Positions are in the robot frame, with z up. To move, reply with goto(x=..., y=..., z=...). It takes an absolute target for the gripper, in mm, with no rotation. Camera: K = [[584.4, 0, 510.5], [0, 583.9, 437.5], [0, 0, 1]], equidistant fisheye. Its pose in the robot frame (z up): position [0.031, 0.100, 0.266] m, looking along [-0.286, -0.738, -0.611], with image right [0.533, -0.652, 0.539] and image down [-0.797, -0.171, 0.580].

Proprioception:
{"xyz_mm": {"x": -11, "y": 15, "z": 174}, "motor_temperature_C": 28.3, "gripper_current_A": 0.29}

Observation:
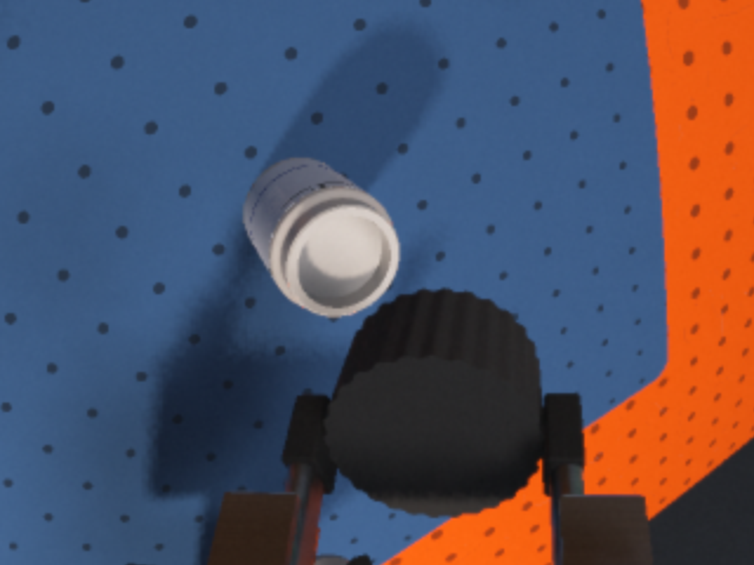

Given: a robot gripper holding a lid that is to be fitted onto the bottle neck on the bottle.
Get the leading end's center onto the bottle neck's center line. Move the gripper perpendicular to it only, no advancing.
goto(x=-10, y=15, z=174)
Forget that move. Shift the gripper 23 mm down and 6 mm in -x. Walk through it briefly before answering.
Now at {"x": -11, "y": 15, "z": 174}
Move by {"x": -6, "y": 0, "z": -23}
x: -11 - 6 = -17
y: 15 + 0 = 15
z: 174 - 23 = 151
Answer: goto(x=-17, y=15, z=151)
